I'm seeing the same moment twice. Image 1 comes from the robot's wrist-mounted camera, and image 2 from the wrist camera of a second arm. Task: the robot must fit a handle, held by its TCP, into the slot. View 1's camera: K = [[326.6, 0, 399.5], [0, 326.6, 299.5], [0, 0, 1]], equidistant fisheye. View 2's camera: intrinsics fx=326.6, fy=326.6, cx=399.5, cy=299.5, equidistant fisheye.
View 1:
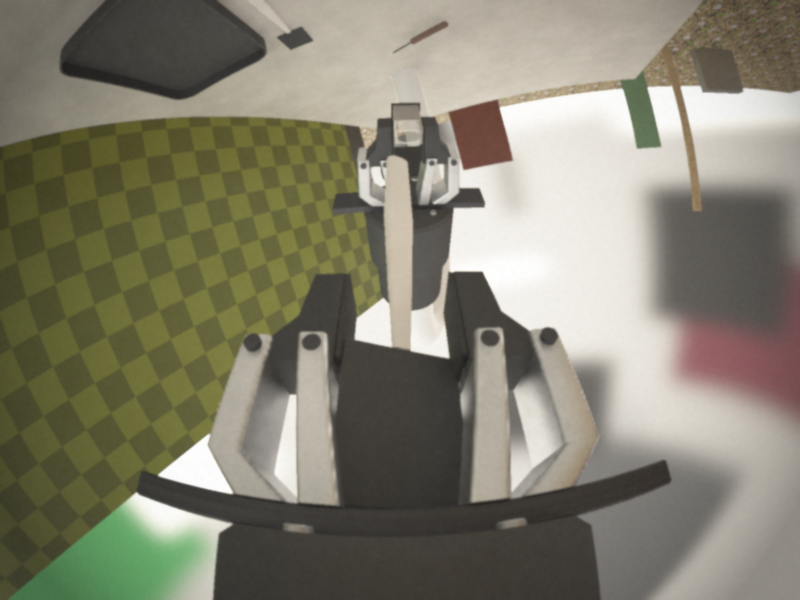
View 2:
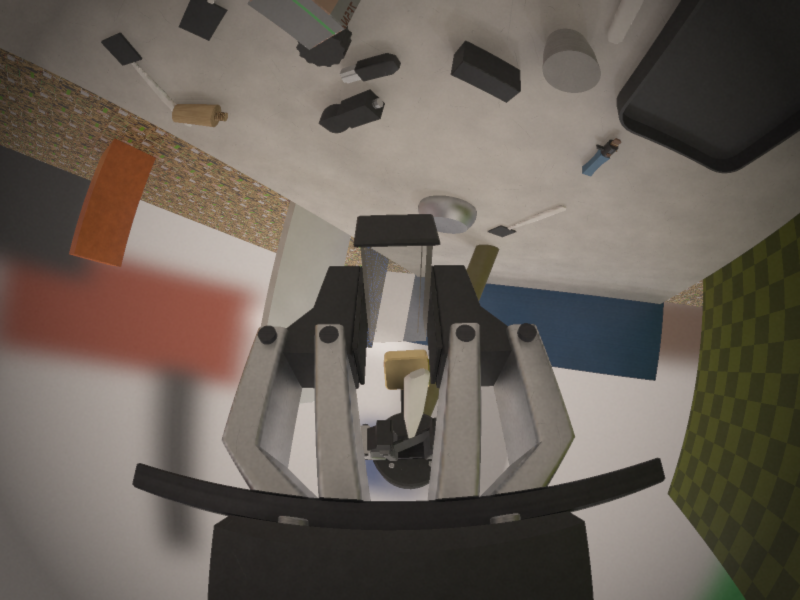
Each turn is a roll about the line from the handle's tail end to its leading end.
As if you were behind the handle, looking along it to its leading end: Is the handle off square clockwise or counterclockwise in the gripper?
Clockwise
